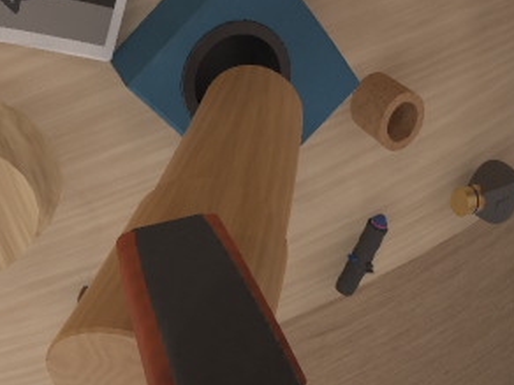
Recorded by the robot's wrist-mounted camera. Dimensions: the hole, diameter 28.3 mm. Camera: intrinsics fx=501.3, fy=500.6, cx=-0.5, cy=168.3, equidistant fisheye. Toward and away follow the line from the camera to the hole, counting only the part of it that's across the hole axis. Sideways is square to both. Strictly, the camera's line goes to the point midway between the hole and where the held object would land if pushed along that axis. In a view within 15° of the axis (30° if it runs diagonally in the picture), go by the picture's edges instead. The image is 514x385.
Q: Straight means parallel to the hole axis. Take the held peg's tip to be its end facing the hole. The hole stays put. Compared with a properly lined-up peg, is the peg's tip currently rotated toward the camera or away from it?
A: The tip is rotated 24° away from the camera.
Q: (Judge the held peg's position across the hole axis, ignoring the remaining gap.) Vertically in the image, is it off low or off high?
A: Low
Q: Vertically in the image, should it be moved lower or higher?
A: Higher
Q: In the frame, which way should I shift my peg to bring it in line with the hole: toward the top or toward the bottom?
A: top
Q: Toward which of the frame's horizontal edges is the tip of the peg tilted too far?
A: Toward the top edge
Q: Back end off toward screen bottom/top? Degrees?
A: Toward screen bottom, 24°
